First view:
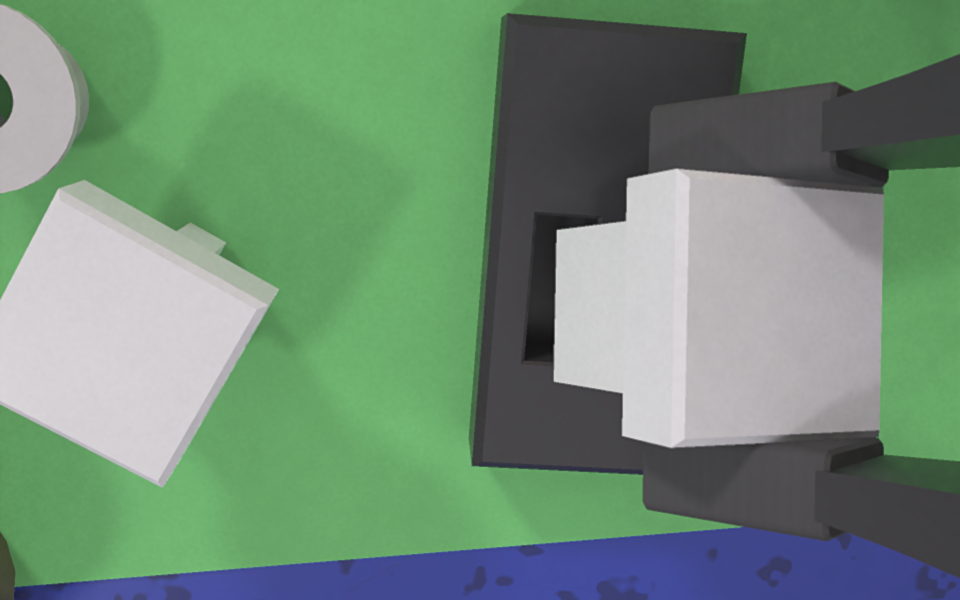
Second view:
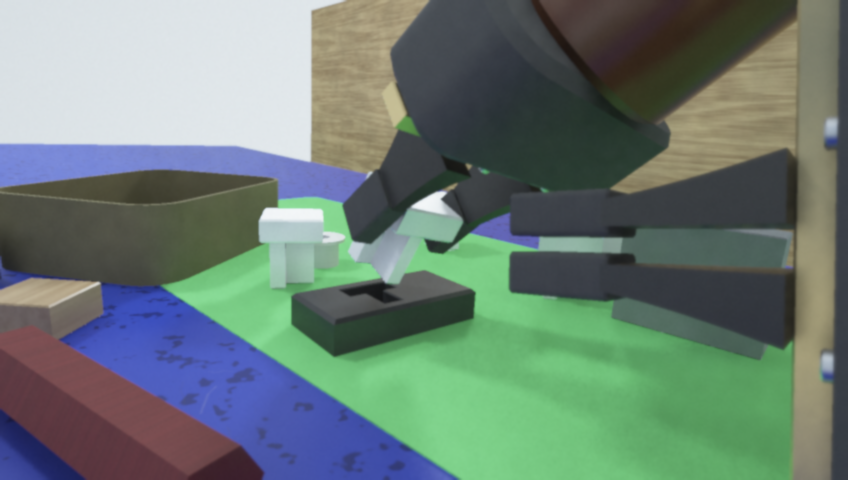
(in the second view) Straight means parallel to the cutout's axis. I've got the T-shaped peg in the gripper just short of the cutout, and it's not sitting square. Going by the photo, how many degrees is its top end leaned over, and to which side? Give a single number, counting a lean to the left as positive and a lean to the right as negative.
-23°
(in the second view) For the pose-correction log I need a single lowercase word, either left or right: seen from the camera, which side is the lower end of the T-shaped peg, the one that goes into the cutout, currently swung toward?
left
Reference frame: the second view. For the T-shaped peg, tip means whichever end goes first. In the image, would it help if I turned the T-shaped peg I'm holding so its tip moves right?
Yes
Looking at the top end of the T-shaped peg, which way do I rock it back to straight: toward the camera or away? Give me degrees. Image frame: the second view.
Away from the camera, 9°
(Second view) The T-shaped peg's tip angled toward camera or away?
away
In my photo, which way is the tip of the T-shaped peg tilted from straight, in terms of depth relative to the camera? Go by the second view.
Away from the camera
